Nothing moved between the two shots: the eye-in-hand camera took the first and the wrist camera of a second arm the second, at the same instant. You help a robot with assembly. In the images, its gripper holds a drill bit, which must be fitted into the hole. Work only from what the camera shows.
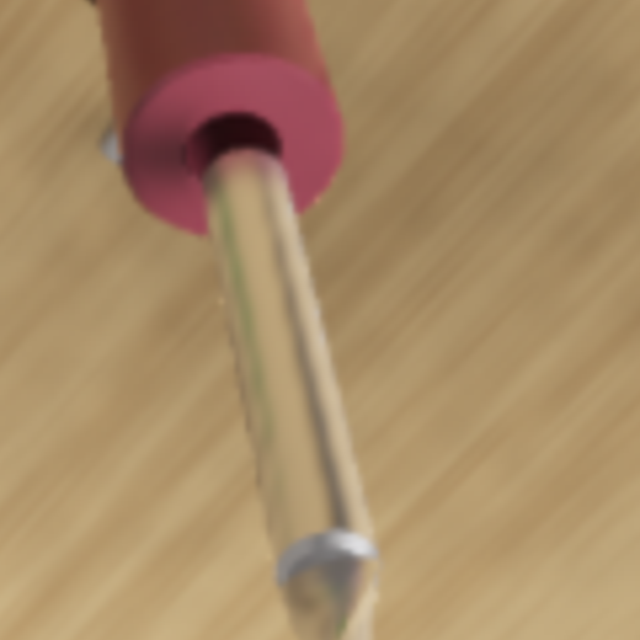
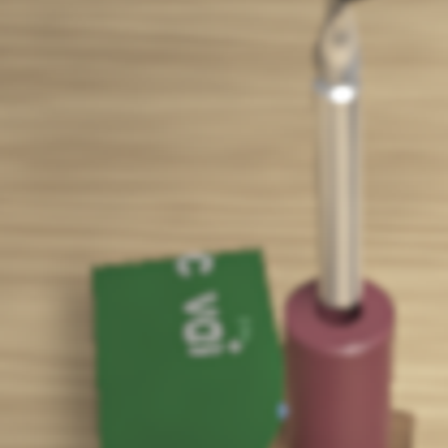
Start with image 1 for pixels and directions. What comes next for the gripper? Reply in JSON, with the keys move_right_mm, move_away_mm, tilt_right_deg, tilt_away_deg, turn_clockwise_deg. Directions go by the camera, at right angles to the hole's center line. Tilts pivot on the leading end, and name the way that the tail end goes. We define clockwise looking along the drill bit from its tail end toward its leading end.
{"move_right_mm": -0.2, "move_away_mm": -0.1, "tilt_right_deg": 0, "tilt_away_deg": -1, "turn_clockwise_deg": 0}
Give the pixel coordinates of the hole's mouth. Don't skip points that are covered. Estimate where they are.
(233, 151)
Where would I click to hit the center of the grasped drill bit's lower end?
(242, 179)
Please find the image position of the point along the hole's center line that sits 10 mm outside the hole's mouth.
(257, 259)
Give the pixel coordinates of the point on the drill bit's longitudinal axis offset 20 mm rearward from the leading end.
(295, 424)
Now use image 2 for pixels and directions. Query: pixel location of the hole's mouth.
(339, 309)
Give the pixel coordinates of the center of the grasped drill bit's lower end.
(339, 294)
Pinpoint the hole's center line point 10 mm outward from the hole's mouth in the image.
(339, 246)
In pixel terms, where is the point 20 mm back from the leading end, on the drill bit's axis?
(337, 158)
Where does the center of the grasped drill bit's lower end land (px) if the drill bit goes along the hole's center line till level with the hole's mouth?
(339, 310)
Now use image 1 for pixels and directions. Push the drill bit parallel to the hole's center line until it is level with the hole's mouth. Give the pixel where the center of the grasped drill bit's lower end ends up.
(236, 152)
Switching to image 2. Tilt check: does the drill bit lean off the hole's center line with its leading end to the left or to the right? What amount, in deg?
Right, 1°
